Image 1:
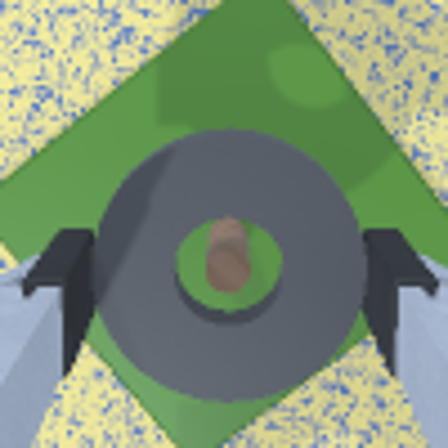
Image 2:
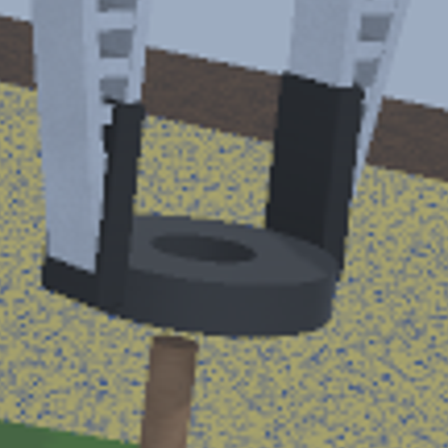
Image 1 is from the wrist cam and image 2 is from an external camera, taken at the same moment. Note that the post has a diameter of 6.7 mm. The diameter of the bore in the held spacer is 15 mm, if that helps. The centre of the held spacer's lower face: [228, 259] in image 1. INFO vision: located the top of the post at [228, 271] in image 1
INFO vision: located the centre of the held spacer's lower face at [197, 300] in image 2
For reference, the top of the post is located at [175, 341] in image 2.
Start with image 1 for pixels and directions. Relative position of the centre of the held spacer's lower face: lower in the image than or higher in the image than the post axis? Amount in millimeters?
higher, 3.4 mm

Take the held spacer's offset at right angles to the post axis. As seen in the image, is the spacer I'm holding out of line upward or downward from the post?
upward
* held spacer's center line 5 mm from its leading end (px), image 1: [228, 268]
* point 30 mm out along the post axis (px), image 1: [228, 329]
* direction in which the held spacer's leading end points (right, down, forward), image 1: [0.00, -0.24, 0.97]
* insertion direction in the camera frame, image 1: [0.00, -0.23, 0.97]
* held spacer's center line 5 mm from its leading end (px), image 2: [201, 265]
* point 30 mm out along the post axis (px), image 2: [199, 135]
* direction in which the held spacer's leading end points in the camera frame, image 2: [-0.08, 0.98, 0.17]
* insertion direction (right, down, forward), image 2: [-0.08, 0.98, 0.18]
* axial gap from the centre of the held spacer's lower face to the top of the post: 7.1 mm
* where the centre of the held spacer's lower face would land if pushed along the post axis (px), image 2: [191, 348]
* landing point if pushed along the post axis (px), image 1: [228, 249]

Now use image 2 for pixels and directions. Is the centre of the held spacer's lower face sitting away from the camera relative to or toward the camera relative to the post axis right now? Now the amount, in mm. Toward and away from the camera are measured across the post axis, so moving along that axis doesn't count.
toward, 2.5 mm

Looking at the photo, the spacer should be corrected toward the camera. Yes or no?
No
